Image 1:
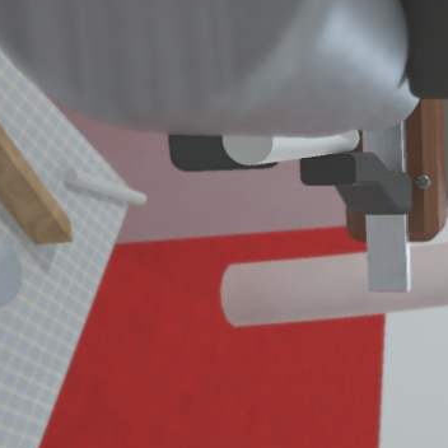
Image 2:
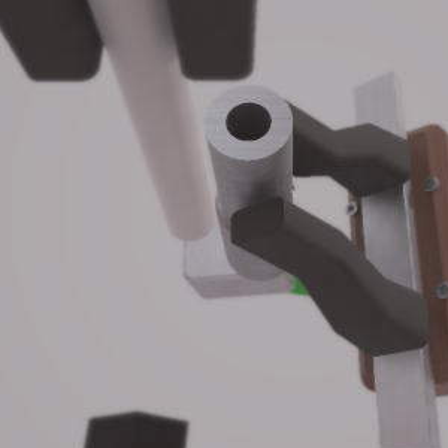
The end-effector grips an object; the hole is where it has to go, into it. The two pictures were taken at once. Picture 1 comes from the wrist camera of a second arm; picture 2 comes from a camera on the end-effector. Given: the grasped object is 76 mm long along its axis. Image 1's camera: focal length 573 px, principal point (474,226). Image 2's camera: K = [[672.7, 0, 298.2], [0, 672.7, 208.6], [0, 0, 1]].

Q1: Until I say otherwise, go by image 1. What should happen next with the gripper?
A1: Move the object 15.1 mm up in the image and 20.9 mm towards the camera. Then guide it straight in.
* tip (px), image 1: (247,139)
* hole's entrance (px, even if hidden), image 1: (370,77)
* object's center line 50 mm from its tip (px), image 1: (322,137)
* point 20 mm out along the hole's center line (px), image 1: (387,88)
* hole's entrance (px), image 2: (248,121)
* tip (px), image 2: (191,218)
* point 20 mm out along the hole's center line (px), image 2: (242,61)
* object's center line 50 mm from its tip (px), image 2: (144,42)
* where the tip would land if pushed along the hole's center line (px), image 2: (193,225)
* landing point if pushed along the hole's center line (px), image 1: (240,139)
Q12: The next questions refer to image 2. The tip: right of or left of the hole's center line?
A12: left
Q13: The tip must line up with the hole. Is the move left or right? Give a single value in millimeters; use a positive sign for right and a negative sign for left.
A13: 14.6
